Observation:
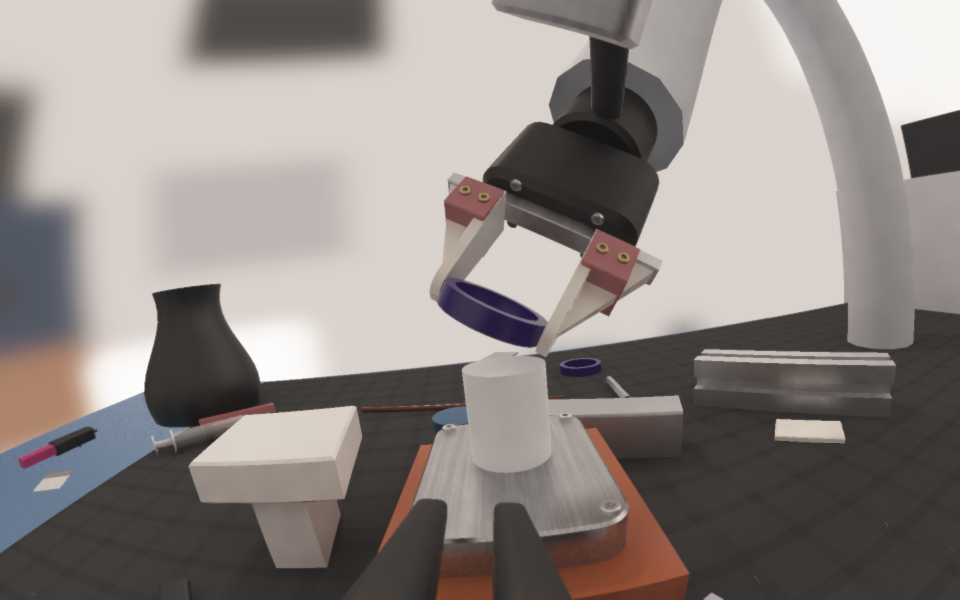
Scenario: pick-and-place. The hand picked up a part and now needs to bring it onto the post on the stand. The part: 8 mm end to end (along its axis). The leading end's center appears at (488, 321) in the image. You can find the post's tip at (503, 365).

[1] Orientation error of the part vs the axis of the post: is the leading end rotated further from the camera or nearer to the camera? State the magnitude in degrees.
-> 7° further

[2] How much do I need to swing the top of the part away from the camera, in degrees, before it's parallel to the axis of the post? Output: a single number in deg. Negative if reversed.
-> 7

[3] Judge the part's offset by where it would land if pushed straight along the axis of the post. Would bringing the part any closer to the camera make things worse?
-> No

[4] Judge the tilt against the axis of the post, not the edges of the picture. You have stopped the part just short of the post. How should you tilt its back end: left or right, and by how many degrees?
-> Left, 29°
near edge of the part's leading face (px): (485, 335)
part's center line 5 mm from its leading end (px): (494, 308)
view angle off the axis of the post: 77°
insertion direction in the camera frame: [0.10, 0.99, 0.09]
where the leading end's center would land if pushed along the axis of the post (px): (491, 358)
